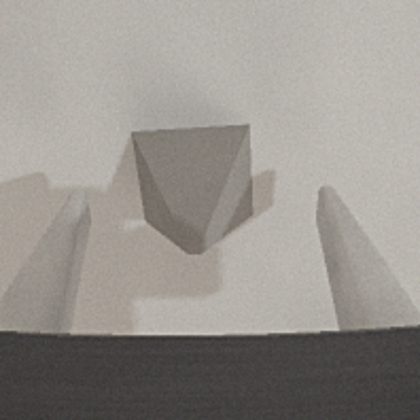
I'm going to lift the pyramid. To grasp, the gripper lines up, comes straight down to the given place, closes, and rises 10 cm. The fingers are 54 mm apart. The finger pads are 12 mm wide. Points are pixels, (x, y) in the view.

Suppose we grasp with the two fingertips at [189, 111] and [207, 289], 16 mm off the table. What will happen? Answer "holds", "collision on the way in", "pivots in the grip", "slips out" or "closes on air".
holds
